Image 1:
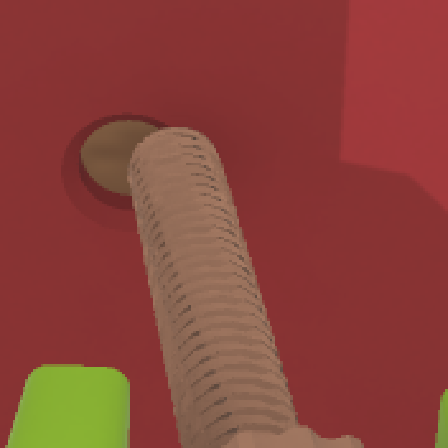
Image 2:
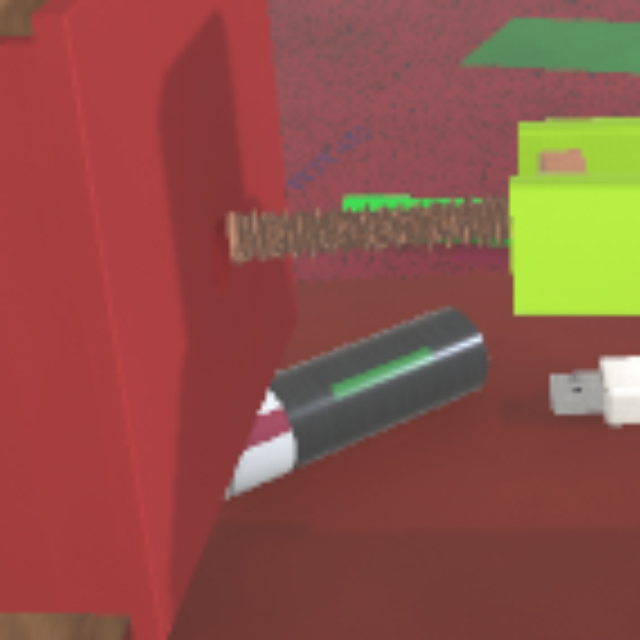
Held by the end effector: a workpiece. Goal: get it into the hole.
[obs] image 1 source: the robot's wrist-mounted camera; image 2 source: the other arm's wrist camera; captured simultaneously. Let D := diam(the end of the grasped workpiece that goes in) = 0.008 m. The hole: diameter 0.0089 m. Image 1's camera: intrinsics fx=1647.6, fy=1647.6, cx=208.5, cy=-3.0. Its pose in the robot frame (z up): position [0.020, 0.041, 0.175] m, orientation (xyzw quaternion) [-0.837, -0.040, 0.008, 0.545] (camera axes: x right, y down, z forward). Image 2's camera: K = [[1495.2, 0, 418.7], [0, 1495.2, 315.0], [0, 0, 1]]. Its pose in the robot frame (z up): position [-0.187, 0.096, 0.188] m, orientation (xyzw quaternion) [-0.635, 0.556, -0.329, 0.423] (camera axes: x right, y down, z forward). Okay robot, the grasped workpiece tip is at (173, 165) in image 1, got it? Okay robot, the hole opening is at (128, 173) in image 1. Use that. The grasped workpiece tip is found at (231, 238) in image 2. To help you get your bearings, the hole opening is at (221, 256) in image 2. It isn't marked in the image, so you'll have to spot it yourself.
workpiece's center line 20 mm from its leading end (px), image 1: (206, 300)
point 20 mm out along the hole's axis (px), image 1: (112, 309)
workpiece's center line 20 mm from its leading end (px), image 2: (365, 228)
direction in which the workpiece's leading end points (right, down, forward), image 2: [-1.00, 0.07, -0.02]
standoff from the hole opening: 0.7 mm
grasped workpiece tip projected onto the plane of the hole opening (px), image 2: (226, 238)
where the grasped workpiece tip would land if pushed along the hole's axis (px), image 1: (173, 161)
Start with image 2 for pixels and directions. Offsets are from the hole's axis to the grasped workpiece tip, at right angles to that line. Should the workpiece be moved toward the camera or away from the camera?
toward the camera
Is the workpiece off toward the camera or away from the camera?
away from the camera
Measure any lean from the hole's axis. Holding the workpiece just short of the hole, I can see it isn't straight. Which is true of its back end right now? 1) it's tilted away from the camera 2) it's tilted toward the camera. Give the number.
1
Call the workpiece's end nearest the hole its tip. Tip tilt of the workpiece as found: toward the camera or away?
As found, the tip is tilted 8.3° toward the camera.
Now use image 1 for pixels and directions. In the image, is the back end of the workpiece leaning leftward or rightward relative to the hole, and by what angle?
Rightward, 9.0°
